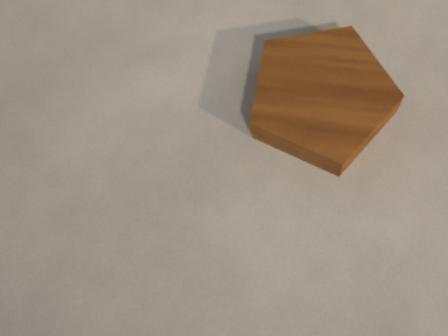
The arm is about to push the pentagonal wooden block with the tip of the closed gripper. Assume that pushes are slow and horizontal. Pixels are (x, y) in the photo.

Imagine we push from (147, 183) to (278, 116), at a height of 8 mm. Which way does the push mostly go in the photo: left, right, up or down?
right

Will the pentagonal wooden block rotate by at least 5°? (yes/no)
no
